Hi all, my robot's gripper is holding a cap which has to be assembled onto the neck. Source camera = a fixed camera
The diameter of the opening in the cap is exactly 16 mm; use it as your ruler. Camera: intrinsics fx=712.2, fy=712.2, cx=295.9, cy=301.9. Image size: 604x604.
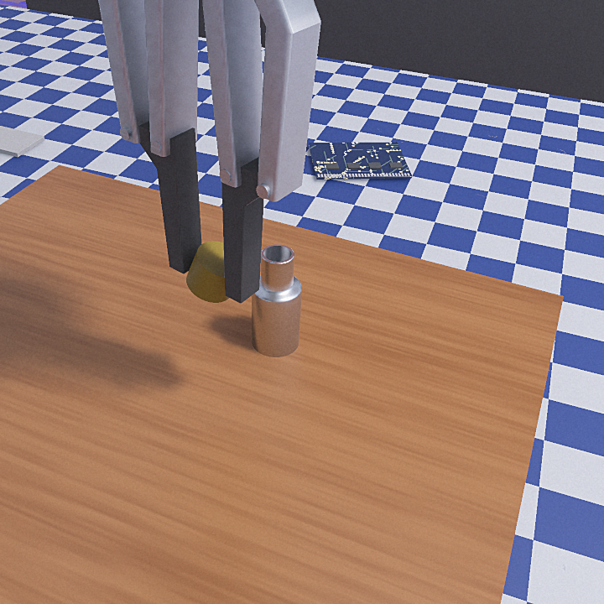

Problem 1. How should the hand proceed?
Swing the cap's top 20° left and 8° farther from the camera, pivoting on its lower end. Move the cap 2.8 cm right and 2.8 cm farther from the camera. Then push it straight on.
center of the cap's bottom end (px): (209, 284)
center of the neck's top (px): (277, 253)
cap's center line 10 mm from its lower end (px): (217, 267)
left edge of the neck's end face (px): (260, 253)
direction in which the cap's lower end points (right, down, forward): [-0.38, 0.65, 0.66]
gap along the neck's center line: 0.5 cm
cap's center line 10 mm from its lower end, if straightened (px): (208, 263)
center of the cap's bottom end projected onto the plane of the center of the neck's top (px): (209, 294)
